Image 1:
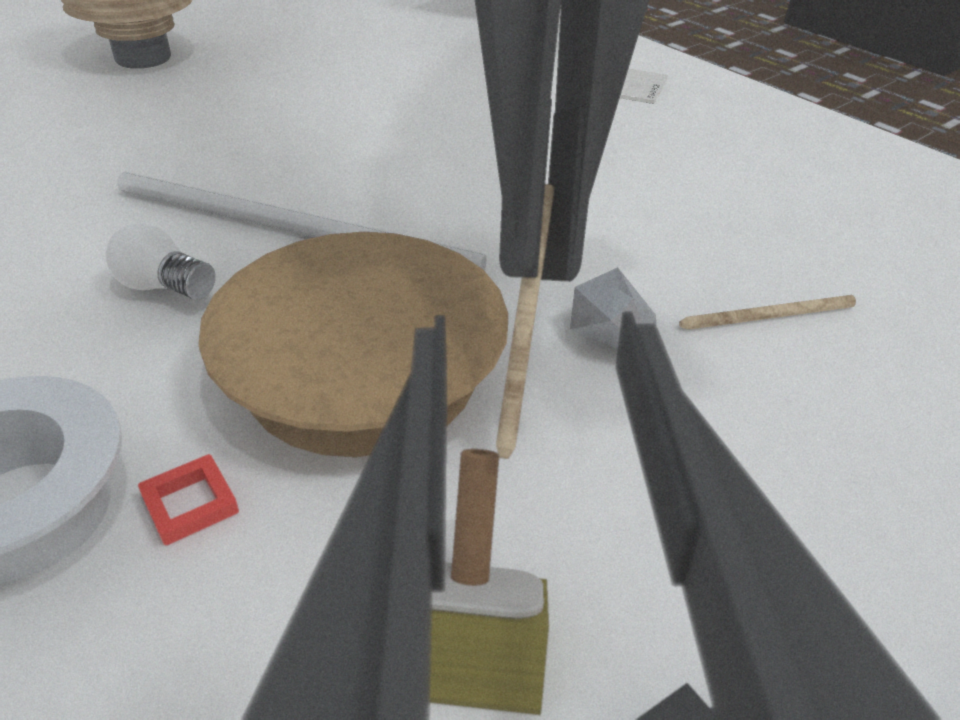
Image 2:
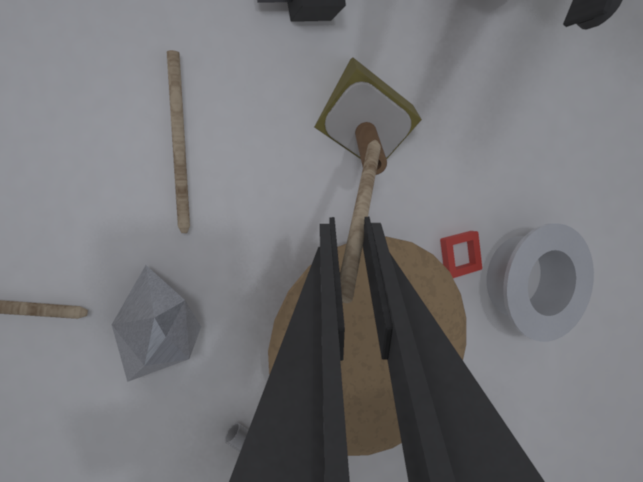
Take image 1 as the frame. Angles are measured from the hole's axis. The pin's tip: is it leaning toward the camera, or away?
toward
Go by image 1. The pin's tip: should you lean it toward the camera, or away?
away
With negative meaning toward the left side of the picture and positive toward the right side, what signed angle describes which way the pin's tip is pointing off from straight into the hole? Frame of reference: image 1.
-4°
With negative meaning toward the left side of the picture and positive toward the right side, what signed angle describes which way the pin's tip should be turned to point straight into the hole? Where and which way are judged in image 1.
+4°
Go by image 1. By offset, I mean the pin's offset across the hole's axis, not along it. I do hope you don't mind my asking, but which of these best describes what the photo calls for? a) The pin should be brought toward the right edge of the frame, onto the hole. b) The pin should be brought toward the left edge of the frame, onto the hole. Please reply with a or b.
b
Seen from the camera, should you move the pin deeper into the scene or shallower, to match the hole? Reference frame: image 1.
Deeper
